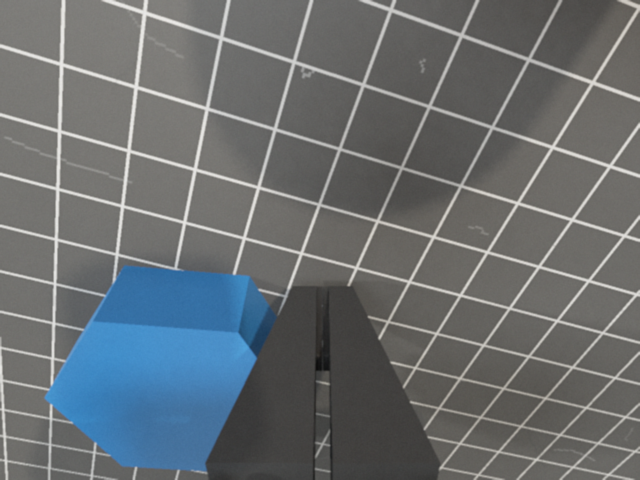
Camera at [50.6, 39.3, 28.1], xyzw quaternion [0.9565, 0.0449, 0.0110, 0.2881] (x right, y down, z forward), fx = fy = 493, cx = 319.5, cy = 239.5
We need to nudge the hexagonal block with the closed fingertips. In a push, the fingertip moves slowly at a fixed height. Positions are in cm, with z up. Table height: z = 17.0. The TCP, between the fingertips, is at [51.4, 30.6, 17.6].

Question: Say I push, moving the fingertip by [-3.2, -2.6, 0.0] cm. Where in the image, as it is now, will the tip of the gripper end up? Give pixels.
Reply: [207, 351]

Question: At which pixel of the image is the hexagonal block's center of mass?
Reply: [183, 375]

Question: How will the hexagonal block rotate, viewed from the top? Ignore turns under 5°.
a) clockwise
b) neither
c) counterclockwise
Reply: b

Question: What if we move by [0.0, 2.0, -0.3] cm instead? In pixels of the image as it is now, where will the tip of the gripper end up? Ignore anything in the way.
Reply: [330, 225]

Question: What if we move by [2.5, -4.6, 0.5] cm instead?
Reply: [385, 421]
